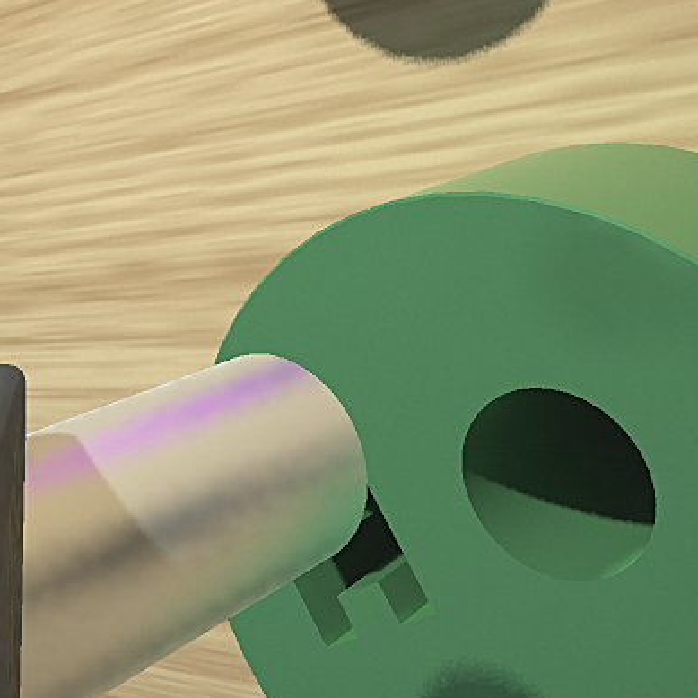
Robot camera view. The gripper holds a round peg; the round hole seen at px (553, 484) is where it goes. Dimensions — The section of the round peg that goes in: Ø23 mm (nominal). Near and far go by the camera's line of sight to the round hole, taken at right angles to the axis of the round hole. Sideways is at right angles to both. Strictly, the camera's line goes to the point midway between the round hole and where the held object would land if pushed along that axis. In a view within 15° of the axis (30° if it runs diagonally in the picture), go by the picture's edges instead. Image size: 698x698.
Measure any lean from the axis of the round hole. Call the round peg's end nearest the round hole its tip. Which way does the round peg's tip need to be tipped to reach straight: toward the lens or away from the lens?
Toward the lens, by 2°.
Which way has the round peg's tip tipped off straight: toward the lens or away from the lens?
Away from the lens, by 2°.
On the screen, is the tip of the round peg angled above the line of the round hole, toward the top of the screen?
No
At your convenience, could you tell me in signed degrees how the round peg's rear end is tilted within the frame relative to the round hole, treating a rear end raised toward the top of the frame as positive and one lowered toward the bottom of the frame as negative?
+2°
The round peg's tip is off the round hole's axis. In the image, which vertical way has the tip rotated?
Down
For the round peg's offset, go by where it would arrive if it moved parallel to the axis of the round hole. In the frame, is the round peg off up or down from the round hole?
up
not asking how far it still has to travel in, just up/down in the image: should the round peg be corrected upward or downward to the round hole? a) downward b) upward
a
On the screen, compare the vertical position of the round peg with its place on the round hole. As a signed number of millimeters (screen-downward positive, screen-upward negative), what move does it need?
+19.5 mm
